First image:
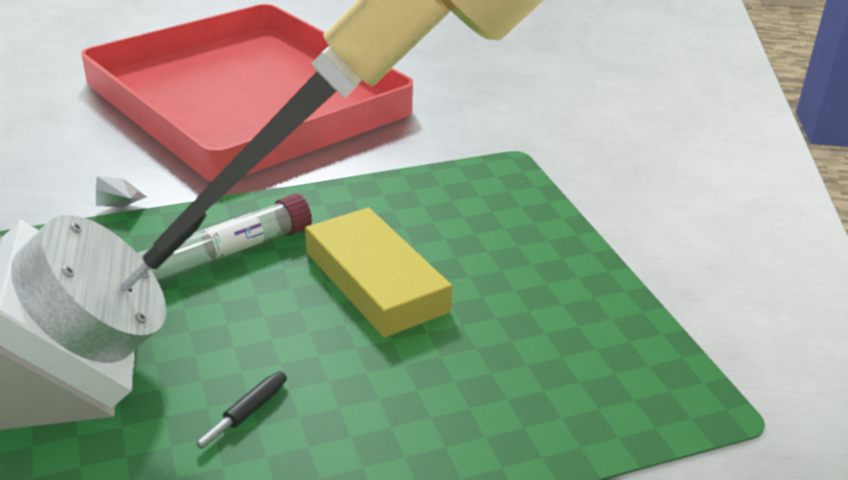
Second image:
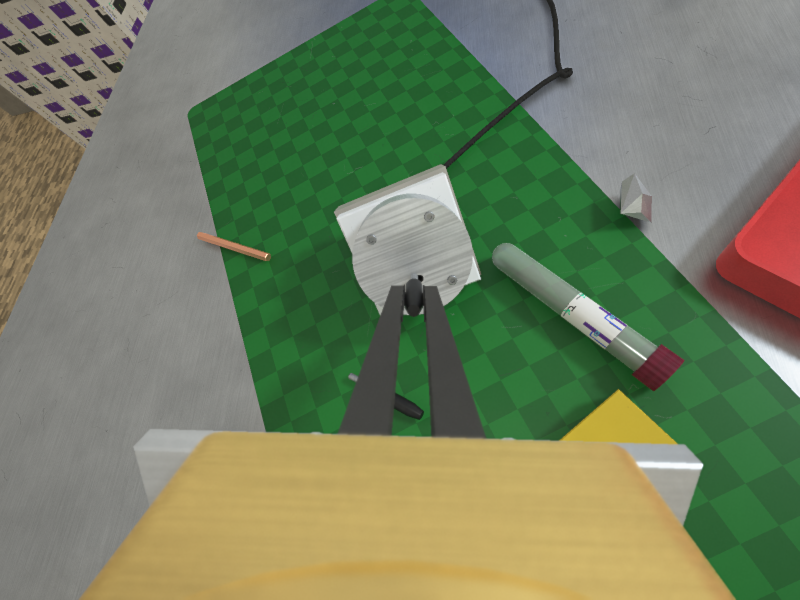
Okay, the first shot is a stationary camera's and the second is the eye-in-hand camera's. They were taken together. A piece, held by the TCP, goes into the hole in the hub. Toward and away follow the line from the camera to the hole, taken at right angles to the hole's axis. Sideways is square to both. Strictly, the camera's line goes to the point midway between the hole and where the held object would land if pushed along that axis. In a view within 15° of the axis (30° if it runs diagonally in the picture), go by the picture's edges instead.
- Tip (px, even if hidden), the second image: (414, 276)
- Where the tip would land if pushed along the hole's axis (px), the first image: (123, 288)
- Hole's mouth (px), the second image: (419, 278)
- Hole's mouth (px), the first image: (128, 288)
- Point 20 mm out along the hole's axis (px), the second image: (421, 291)
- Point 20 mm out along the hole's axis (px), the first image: (159, 259)
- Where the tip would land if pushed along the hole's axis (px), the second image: (414, 276)
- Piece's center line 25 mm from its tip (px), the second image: (413, 291)
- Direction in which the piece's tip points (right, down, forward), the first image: [-0.72, 0.62, 0.31]
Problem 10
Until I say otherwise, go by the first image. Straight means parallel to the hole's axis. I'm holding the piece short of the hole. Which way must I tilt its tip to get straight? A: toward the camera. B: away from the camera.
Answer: A
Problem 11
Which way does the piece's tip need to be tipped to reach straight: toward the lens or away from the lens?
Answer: Toward the lens, by 3°.
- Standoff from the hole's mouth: 0.02 cm
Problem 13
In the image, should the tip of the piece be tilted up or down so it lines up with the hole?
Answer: up
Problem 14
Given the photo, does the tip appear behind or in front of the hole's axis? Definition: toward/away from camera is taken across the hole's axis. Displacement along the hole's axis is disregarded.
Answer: In front
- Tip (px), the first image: (124, 287)
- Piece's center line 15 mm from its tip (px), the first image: (146, 266)
